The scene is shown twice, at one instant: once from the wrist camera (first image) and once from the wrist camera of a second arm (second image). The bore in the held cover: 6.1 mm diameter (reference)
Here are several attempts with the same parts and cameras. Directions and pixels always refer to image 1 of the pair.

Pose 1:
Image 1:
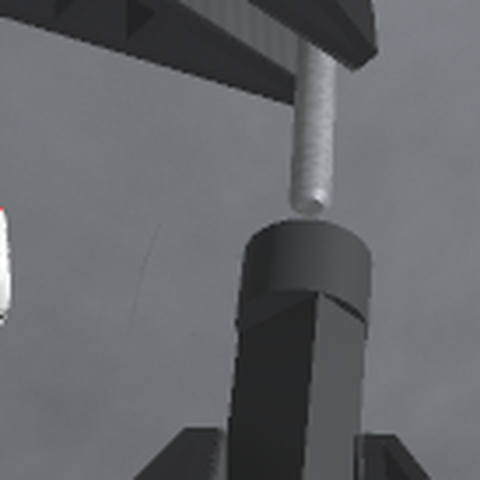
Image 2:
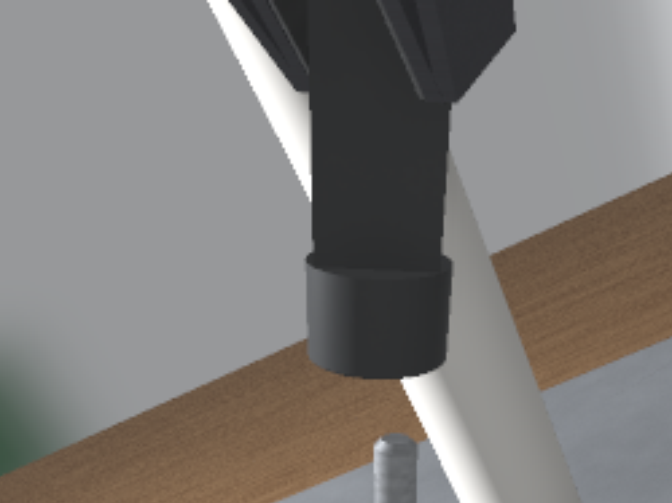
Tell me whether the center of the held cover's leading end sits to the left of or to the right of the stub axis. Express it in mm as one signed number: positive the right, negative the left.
0.0
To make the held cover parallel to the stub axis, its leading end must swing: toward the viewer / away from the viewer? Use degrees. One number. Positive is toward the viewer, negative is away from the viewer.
0
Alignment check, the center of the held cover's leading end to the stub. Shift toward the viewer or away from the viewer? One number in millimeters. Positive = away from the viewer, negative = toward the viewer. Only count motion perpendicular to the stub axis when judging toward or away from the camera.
3.1
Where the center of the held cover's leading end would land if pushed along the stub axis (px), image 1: (310, 191)
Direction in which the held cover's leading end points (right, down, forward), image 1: [0.09, -0.90, 0.42]

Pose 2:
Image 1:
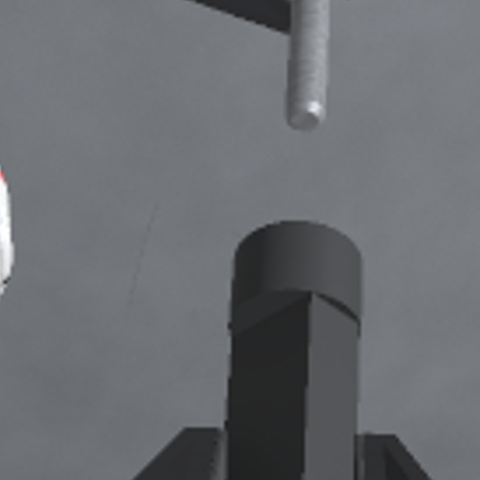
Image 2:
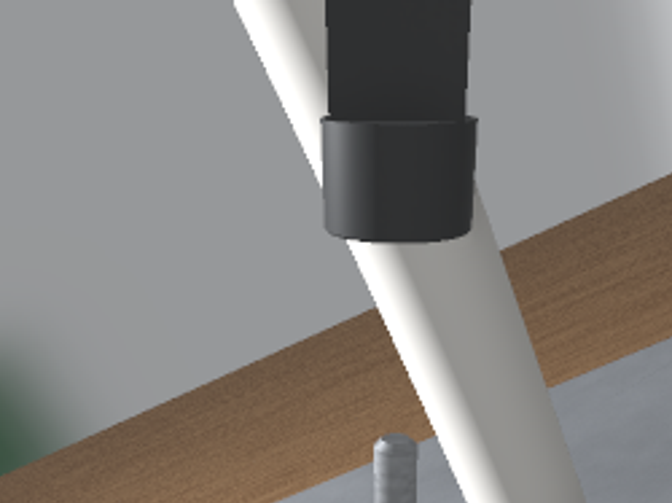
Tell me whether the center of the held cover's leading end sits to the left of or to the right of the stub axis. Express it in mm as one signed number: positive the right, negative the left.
0.0
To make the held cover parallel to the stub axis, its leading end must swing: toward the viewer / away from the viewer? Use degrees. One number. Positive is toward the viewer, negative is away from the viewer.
0
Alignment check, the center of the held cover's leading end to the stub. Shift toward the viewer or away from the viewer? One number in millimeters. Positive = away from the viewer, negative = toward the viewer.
0.0
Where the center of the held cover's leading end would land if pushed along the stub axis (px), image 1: (304, 121)
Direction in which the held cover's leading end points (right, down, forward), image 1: [0.05, -0.89, 0.45]

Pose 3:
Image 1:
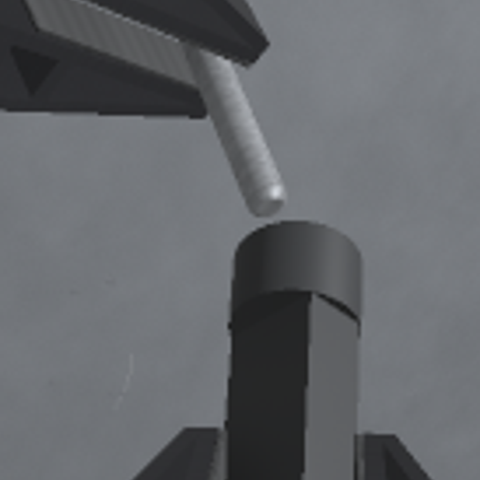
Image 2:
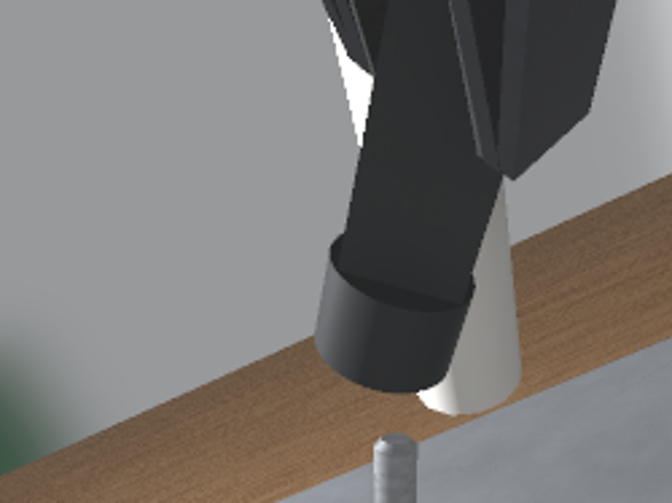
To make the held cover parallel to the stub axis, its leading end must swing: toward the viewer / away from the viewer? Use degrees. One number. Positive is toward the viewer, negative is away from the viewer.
7
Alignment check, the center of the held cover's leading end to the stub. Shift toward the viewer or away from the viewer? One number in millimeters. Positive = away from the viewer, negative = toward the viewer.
2.3
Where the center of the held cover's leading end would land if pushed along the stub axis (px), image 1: (269, 195)
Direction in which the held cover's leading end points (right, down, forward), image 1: [0.05, -0.89, 0.45]
